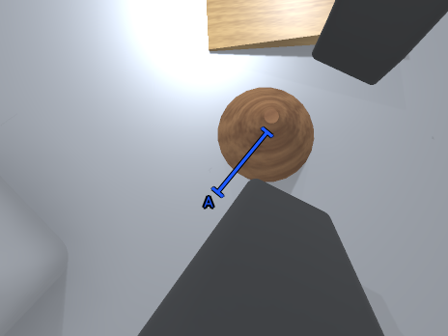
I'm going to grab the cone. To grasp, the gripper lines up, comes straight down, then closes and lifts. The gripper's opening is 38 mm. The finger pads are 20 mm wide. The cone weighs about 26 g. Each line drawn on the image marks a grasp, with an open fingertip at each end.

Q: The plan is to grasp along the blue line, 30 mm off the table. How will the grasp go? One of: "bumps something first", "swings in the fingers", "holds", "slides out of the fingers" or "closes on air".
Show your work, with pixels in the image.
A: Open fingertips: [217, 192] and [267, 132]
Way in: a finger hits the cone at [278, 115].
Answer: bumps something first
